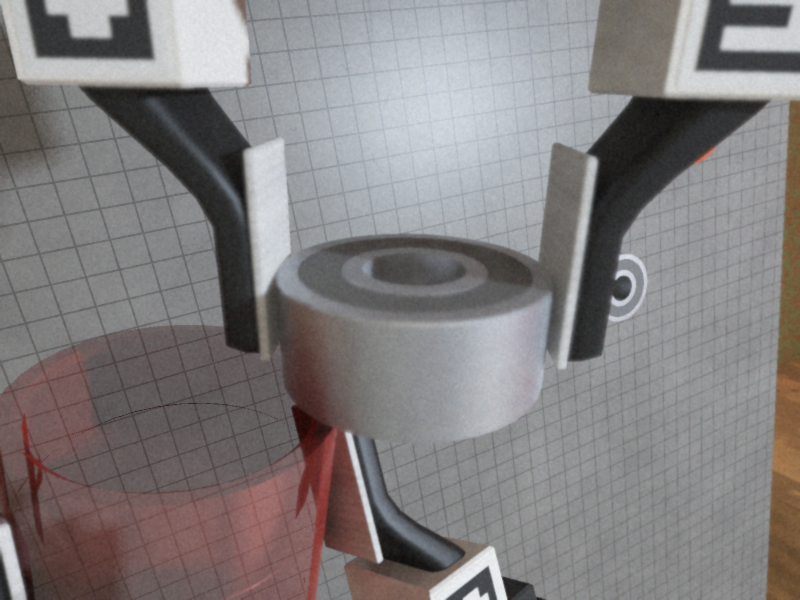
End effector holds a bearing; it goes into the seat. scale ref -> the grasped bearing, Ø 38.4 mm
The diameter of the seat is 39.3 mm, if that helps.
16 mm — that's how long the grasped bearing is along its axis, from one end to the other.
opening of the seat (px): (183, 392)
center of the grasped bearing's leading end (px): (411, 365)
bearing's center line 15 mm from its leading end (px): (414, 271)
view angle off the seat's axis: 58°
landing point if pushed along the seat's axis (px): (404, 404)
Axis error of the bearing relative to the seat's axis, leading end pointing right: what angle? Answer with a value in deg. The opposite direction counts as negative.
7
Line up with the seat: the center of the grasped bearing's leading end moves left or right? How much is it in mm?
left, 33 mm
